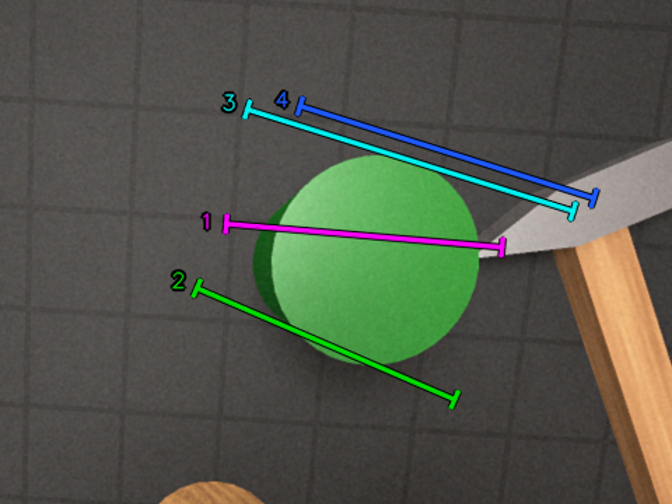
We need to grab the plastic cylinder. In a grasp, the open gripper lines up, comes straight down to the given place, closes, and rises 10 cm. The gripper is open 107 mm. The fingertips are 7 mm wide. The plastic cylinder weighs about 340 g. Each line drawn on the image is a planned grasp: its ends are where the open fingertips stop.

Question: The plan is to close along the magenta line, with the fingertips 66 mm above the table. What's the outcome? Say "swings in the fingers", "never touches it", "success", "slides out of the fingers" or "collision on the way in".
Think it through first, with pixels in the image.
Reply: Open fingertips: (226, 223) and (502, 247)
Way in: clear.
The fingers overlap it by 43 mm from their tips.
Width at the pads: 64 mm
Once gripped, the pads press on it about 15° from head-on.
Weight: about 340 g
Center of mass: (342, 263), 11 mm horizontally from the middle of where it's gripped
The pads can hold that.
Answer: success
